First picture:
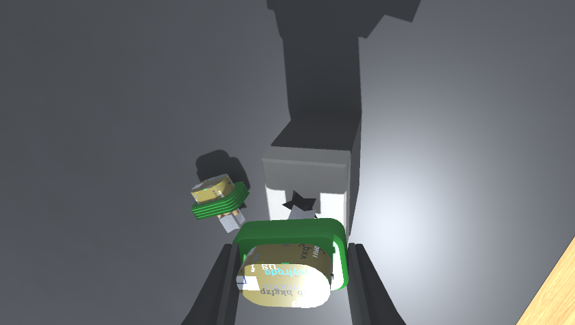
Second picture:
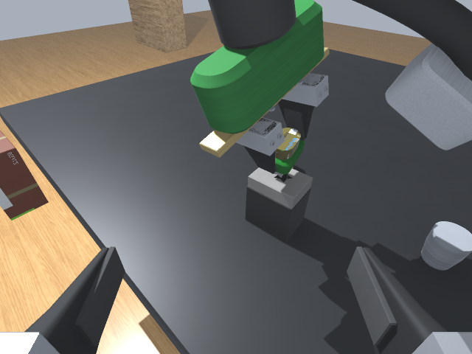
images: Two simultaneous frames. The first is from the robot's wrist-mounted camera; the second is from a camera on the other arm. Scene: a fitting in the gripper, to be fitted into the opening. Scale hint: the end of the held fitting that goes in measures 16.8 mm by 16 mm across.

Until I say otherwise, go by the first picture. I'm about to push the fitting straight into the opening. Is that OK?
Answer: Not yet. Tilt the fitting's rear end 3° to the left and 7° away from the viewer, pivoting on its tip. Twist it 8° clockwise, as seen from its rear end. Shift the fitting 3.1 mm to the left and 2.2 mm toward the viewer. Then slide it straight in.
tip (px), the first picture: [302, 219]
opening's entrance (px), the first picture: [301, 206]
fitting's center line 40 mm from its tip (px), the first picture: [282, 285]
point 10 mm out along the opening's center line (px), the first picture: [295, 220]
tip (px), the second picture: [279, 171]
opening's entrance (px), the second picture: [282, 176]
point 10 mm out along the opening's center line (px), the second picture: [284, 167]
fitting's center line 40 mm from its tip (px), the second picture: [286, 138]
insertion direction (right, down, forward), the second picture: [-0.01, 0.77, 0.64]
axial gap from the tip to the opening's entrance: 5.2 mm
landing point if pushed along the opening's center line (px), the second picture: [278, 175]
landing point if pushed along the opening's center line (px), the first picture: [305, 212]
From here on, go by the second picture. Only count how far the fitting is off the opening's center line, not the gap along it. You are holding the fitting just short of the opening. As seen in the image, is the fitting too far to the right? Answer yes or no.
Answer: No
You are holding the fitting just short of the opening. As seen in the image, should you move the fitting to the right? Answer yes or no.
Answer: Yes
